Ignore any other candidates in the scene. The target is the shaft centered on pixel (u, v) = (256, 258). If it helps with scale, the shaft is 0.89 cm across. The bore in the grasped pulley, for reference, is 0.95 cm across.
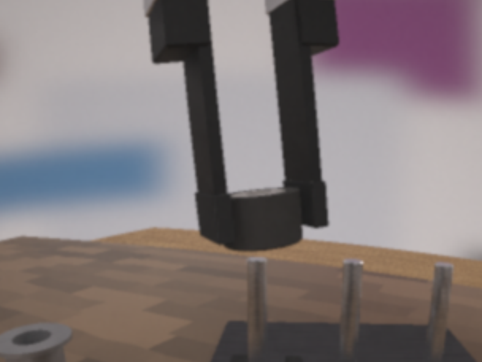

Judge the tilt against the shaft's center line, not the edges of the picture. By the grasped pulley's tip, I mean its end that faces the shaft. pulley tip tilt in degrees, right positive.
5

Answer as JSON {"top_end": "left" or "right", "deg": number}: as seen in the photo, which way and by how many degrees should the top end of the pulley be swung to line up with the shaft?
{"top_end": "right", "deg": 5}

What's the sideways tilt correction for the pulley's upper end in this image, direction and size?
Right, 5°

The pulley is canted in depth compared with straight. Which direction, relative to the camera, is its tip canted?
Away from the camera

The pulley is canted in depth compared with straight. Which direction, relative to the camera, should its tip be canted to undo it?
Toward the camera

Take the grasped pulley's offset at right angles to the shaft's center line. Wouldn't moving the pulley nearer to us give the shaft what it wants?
No

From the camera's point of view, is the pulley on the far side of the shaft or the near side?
The near side

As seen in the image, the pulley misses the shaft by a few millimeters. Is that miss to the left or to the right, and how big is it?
To the right, 3 mm

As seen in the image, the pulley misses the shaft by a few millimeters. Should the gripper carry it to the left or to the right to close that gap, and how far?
To the left, 3 mm
